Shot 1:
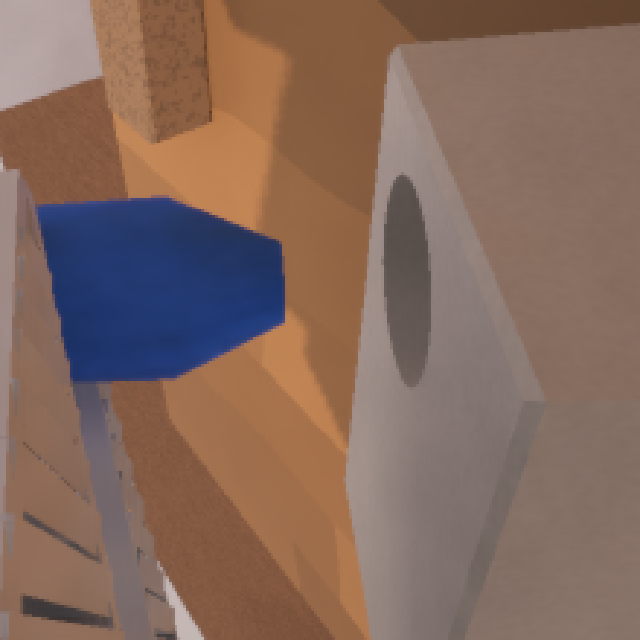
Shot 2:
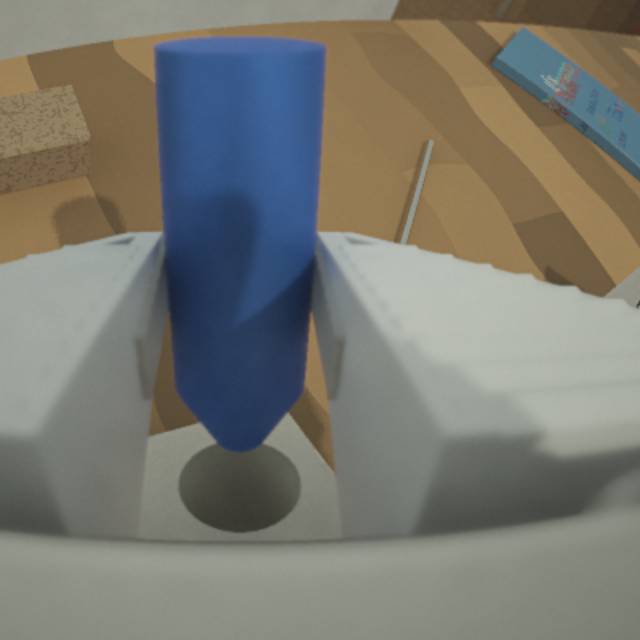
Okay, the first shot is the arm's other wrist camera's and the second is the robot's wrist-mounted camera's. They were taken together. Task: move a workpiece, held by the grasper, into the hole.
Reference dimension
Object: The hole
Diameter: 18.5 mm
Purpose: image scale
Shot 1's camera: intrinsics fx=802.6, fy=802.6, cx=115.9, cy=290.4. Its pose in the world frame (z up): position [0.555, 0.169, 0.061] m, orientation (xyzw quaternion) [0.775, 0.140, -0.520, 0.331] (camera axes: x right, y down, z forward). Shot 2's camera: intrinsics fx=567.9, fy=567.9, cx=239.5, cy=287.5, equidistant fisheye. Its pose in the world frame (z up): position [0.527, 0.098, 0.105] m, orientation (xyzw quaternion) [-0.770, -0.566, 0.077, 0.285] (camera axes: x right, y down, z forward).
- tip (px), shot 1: [282, 282]
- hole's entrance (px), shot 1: [404, 280]
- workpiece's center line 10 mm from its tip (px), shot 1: [169, 287]
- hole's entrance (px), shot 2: [239, 483]
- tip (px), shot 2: [239, 433]
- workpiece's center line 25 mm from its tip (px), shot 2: [239, 274]
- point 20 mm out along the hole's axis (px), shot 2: [241, 381]
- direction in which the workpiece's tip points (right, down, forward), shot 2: [0.00, 0.86, 0.50]
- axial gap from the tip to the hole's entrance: 10.3 mm
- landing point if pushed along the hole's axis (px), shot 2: [239, 481]
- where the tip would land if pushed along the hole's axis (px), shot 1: [403, 276]
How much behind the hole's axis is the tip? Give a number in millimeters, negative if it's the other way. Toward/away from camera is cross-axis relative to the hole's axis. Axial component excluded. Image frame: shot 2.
+0.4
